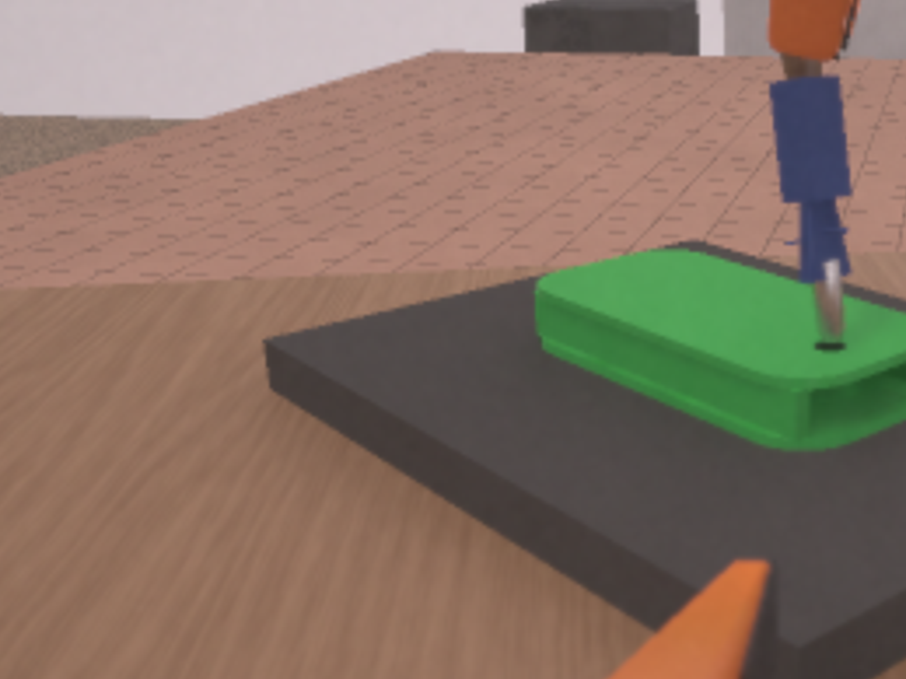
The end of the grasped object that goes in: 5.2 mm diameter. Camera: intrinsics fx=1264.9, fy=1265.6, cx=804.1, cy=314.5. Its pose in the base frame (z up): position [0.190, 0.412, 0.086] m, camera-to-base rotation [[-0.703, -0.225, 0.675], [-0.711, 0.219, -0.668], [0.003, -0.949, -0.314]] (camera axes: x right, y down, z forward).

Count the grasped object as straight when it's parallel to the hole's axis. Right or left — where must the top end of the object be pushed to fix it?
It must be pushed to the right.
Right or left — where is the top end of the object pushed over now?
It is pushed over to the left.
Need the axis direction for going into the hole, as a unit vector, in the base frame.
[0.00, 0.00, -1.00]
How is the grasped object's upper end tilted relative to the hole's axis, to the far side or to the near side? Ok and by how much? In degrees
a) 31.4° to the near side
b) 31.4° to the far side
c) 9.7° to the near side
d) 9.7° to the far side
d
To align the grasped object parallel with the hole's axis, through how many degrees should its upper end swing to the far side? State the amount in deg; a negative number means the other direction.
-9.7
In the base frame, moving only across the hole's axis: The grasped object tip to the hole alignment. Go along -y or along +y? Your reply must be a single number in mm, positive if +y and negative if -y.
-2.6
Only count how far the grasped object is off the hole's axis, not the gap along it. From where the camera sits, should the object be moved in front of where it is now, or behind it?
behind
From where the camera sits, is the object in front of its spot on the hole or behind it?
in front
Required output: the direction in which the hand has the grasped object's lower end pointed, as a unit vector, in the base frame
[-0.20, 0.04, -0.98]
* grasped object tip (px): [832, 341]
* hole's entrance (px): [829, 346]
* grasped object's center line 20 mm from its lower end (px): [820, 225]
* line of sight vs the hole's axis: 70.3°
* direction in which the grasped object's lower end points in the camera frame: [0.11, 0.98, 0.15]
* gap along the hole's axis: 2.3 mm
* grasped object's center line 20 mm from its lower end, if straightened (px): [833, 228]
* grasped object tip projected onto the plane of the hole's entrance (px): [832, 354]
